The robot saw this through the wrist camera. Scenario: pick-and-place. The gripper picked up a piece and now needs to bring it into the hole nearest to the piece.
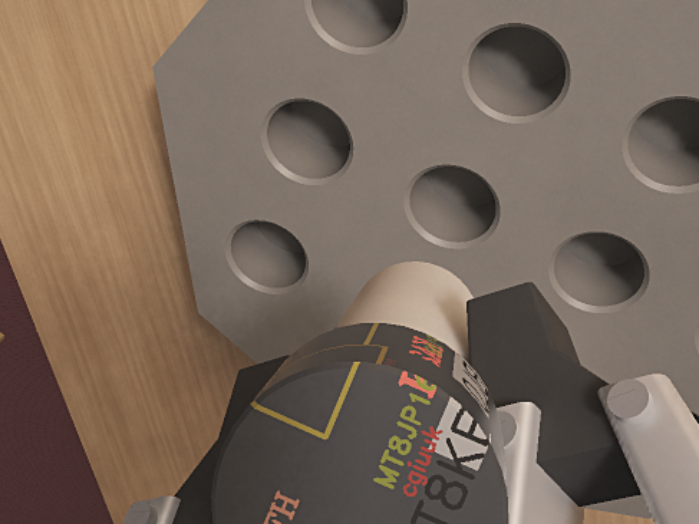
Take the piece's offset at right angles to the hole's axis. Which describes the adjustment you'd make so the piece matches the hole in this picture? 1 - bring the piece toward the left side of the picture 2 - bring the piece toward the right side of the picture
2
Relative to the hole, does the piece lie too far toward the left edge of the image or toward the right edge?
It lies too far toward the left edge.
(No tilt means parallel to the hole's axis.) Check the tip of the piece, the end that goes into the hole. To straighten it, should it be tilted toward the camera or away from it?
Toward the camera
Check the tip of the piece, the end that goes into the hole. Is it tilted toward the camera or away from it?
Away from it
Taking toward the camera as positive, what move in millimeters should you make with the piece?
12.8 mm
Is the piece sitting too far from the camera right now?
Yes
